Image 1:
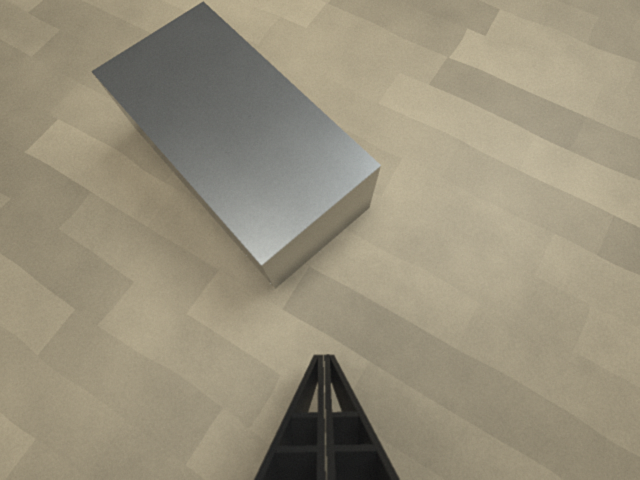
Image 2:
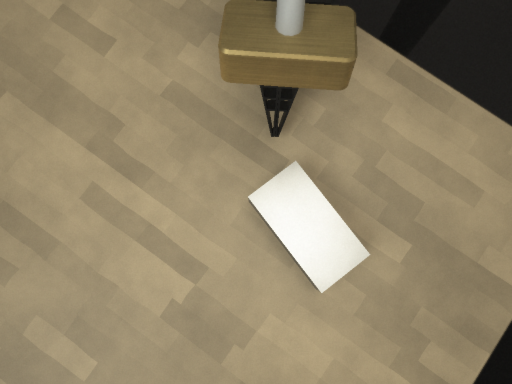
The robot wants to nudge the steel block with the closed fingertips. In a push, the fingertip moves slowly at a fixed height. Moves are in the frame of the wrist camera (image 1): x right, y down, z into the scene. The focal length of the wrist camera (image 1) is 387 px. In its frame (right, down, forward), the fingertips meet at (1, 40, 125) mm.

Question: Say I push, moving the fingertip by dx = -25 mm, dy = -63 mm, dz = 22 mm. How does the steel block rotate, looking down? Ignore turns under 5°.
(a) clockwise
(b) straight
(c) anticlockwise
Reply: b

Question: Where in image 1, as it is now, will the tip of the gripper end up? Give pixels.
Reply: (257, 179)

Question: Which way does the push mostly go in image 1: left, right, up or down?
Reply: up

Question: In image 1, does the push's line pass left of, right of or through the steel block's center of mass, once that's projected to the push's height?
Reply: Through it

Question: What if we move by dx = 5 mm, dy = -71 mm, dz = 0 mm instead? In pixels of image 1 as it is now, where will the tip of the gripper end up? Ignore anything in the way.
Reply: (340, 144)

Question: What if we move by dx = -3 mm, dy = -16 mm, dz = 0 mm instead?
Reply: (314, 315)

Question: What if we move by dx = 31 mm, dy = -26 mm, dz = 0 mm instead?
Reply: (420, 285)
